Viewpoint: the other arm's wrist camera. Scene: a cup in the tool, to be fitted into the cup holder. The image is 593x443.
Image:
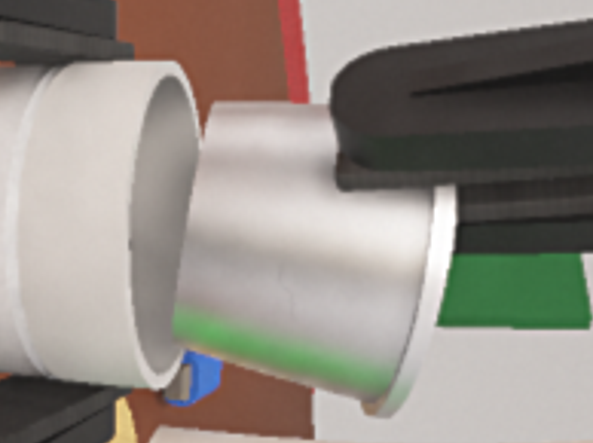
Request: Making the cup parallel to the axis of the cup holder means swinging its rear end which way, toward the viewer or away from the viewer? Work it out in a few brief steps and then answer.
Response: If it were straight, the cup would be seen about 78° from end-on
It's seen about 86° from end-on
Its rear end leans 86 - 78 = 8° away from the viewer, so its leading end points toward the viewer
So: toward
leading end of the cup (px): (196, 223)
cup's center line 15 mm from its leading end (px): (321, 243)
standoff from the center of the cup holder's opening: 3.0 mm
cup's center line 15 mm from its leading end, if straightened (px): (323, 226)
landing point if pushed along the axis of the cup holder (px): (172, 223)
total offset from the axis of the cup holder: 0.3 mm
